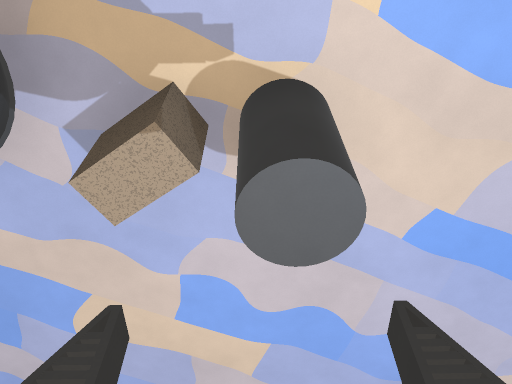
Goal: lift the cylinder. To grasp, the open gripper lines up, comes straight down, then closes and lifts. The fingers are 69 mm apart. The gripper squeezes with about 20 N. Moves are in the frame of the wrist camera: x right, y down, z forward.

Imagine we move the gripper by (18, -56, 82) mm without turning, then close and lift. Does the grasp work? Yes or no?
No
